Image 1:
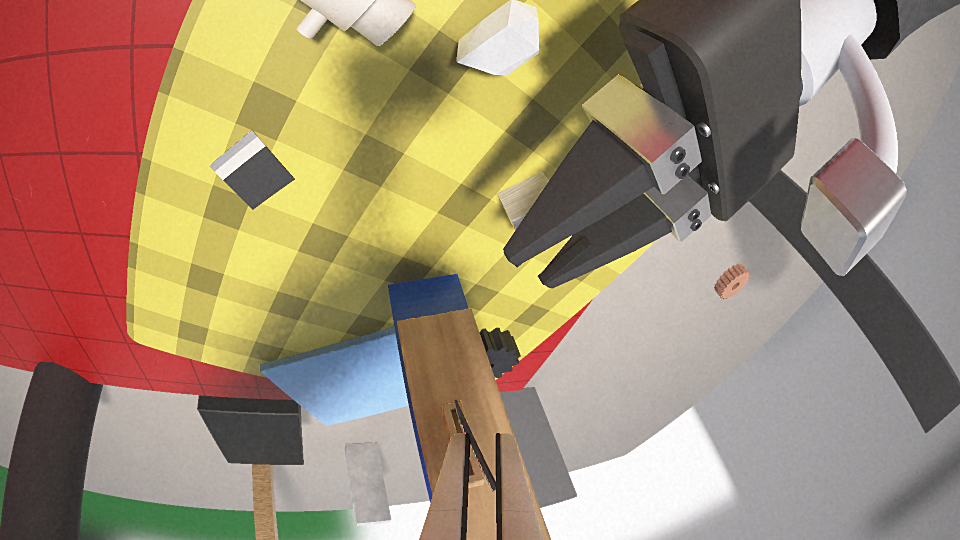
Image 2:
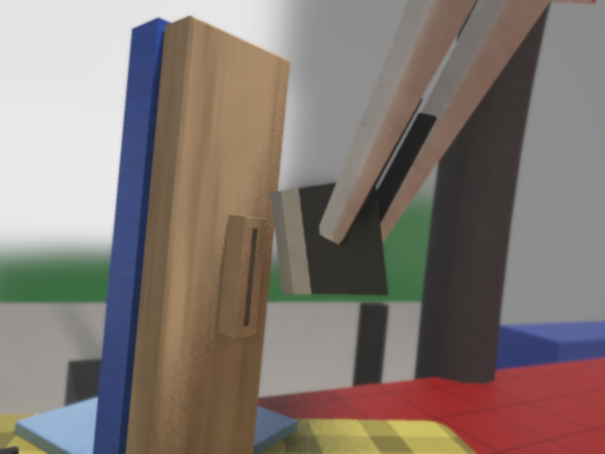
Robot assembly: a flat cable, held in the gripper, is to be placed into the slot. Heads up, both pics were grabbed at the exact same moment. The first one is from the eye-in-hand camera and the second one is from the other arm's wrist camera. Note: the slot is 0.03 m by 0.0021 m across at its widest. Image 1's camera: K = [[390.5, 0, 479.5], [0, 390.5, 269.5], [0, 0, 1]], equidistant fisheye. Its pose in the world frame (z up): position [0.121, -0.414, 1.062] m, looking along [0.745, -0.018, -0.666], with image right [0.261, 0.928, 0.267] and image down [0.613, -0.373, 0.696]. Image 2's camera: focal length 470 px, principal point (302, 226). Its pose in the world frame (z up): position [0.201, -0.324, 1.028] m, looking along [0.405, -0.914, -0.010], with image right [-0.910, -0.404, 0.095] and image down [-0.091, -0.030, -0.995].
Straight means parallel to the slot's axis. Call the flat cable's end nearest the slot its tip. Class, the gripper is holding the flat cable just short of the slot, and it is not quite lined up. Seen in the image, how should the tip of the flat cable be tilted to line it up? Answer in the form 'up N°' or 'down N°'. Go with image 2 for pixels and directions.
up 9°
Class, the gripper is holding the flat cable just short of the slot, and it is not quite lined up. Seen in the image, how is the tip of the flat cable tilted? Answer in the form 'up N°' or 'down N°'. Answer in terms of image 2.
down 9°
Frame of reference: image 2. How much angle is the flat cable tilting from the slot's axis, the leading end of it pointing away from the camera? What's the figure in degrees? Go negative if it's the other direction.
-5
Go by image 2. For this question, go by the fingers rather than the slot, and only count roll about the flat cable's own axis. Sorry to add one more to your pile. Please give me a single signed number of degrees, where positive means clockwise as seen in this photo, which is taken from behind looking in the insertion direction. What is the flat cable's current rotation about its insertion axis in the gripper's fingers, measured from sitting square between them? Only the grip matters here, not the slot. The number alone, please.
-26
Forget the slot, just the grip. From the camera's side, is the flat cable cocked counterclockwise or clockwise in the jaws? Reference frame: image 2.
counterclockwise
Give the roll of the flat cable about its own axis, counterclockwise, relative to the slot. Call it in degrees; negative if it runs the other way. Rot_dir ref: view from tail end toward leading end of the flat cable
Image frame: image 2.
9
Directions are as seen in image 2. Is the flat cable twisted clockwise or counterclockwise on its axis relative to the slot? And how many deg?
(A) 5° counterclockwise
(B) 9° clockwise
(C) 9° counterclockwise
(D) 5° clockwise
C
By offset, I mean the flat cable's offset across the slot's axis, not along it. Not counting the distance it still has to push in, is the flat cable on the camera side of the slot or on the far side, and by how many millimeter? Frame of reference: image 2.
On the camera side, 4.0 mm.
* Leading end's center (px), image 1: (476, 456)
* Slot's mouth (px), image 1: (461, 441)
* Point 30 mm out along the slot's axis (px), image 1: (463, 412)
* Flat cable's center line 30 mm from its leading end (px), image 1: (475, 444)
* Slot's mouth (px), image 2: (251, 277)
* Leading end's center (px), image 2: (277, 243)
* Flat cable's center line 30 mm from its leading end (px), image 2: (371, 236)
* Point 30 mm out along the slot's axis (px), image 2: (326, 294)
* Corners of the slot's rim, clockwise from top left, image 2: (253, 228), (258, 228), (249, 325), (244, 326)
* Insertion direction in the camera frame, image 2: [-0.73, -0.08, 0.68]
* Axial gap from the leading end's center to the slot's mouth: 1.25 cm
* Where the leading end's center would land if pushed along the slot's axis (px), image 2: (248, 238)
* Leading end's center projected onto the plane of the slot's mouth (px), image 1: (475, 465)
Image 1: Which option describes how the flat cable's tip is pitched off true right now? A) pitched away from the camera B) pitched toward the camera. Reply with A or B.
A
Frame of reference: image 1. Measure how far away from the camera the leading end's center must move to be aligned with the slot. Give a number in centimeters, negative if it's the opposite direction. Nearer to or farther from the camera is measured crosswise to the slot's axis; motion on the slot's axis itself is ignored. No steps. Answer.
1.01
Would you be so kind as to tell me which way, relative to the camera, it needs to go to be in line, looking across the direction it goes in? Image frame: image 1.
Away from the camera
